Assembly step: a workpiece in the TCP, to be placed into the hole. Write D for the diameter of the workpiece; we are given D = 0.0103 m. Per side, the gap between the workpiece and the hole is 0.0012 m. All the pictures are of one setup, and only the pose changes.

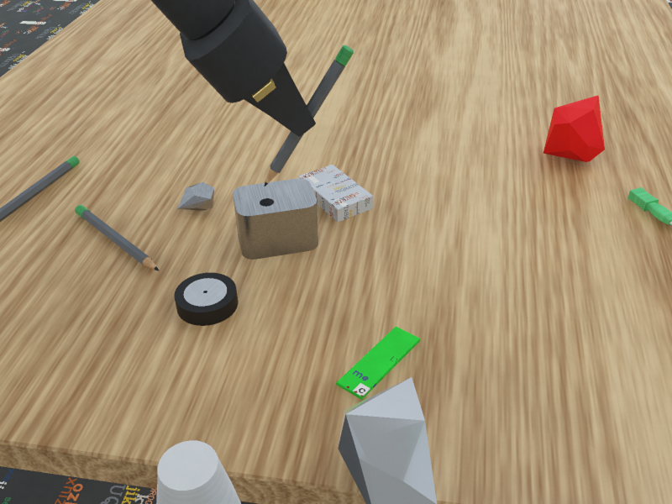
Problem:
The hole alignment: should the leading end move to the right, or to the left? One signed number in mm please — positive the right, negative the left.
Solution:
0.6
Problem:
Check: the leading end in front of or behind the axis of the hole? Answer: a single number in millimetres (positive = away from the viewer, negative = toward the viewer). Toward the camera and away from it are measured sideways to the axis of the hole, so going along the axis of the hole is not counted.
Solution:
-0.9
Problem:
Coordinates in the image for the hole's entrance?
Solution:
[266, 202]
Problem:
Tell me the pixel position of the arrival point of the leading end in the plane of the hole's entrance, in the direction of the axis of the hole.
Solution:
[266, 202]

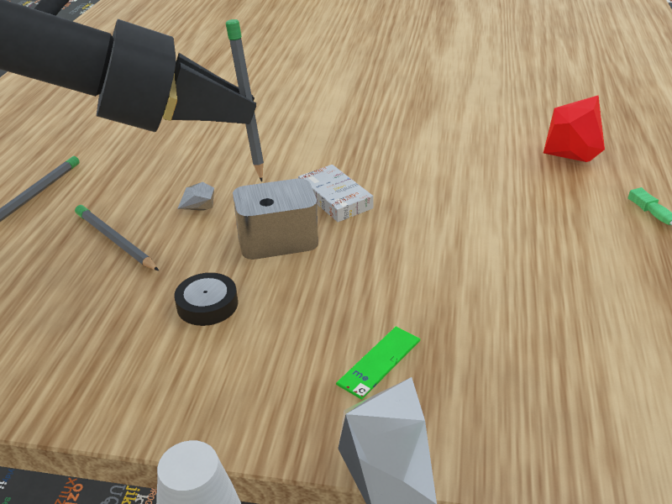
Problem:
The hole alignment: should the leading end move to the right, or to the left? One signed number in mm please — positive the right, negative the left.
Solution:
2.6
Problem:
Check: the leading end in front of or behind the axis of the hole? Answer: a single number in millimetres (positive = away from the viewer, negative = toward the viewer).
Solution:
1.3
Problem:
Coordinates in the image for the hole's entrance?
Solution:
[266, 202]
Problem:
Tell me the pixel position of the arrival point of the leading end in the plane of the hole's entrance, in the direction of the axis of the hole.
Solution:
[263, 201]

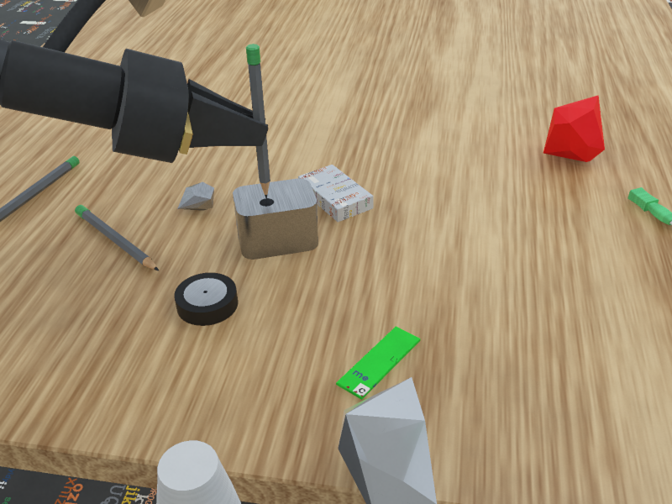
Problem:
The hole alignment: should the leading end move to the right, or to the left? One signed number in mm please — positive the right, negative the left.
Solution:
0.0
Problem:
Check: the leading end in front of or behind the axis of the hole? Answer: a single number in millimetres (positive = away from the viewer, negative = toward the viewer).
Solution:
0.0
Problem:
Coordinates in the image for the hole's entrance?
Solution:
[266, 202]
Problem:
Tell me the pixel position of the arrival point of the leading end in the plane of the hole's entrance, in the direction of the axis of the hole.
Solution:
[266, 202]

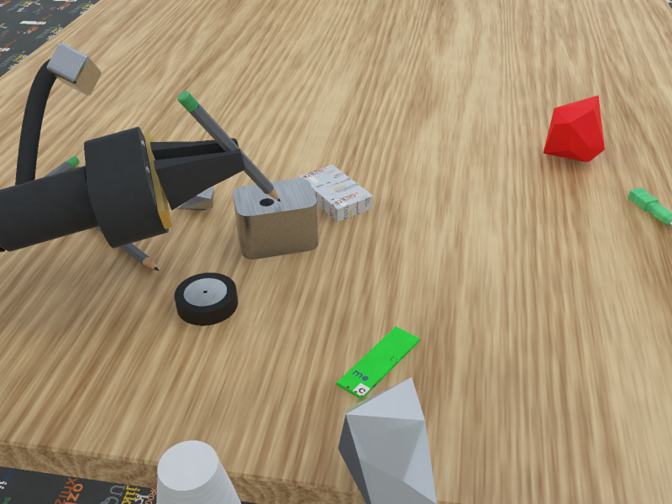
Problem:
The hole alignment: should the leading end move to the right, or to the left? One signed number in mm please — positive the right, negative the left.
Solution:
-11.5
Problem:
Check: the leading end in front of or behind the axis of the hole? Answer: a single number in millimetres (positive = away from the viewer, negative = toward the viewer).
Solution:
-4.6
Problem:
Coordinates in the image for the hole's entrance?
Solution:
[266, 202]
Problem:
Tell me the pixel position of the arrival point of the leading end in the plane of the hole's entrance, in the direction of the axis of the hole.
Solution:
[280, 204]

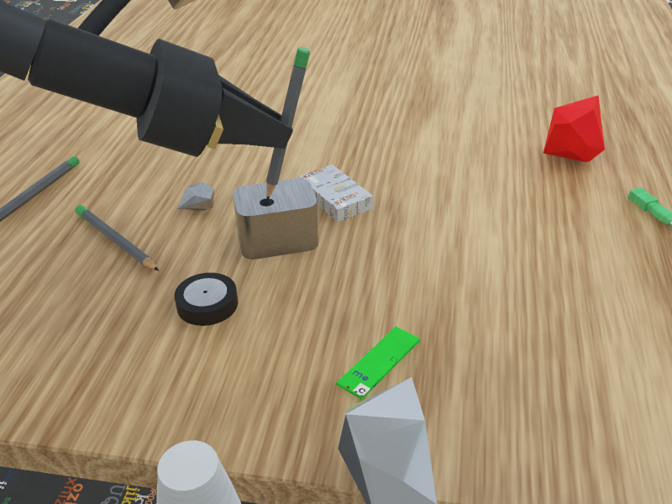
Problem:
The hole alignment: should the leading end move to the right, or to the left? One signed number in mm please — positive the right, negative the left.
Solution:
-0.9
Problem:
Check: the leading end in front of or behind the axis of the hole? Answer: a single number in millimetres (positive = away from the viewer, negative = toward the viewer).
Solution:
-4.4
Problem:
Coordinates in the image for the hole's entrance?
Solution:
[266, 202]
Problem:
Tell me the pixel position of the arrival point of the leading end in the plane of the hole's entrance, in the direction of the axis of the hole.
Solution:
[267, 205]

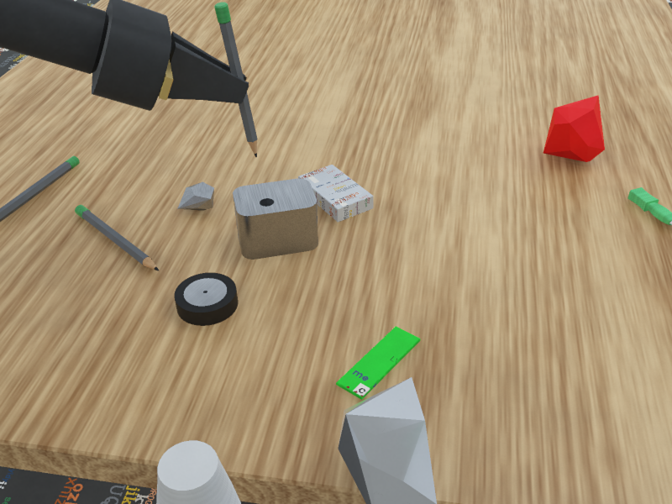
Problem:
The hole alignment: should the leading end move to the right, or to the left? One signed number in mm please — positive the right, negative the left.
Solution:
5.3
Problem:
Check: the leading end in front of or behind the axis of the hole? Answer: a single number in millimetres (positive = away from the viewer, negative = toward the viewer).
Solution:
28.2
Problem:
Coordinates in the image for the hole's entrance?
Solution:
[266, 202]
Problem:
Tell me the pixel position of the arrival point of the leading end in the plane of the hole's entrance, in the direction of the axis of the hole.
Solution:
[259, 185]

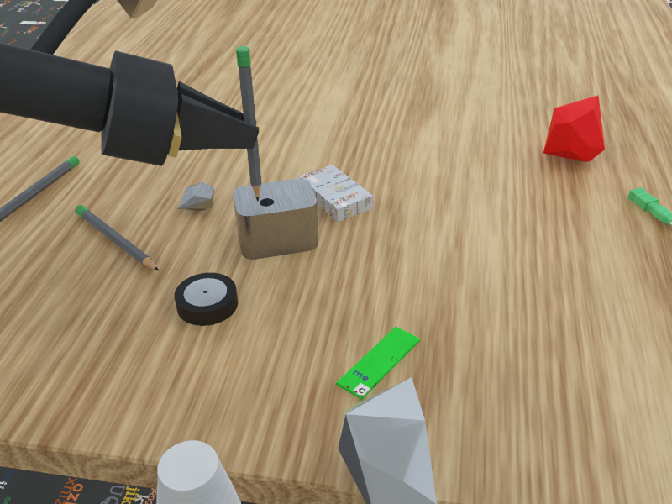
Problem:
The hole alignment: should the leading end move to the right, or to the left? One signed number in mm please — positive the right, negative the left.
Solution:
7.4
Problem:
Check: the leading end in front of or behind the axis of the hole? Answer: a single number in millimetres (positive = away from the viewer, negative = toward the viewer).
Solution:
-3.7
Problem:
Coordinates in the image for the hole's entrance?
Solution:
[266, 202]
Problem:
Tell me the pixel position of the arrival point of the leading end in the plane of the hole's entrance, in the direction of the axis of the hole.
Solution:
[258, 205]

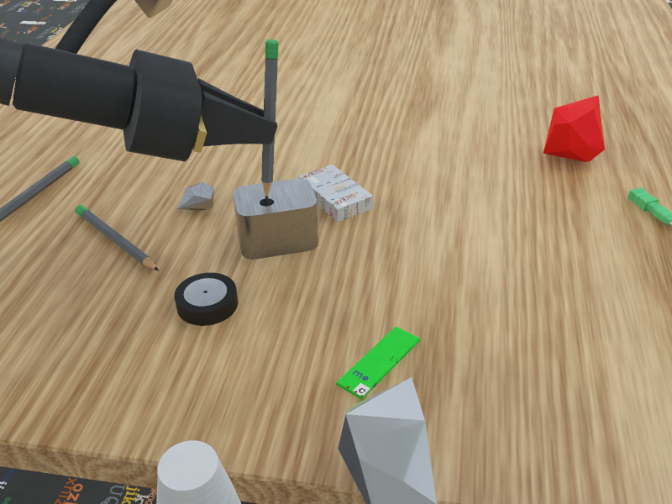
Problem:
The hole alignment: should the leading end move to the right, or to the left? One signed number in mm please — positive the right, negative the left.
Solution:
0.1
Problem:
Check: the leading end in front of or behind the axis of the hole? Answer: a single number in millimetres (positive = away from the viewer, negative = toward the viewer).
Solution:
-0.7
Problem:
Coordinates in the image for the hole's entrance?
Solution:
[266, 202]
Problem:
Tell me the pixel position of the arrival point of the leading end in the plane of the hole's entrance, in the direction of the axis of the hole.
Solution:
[266, 202]
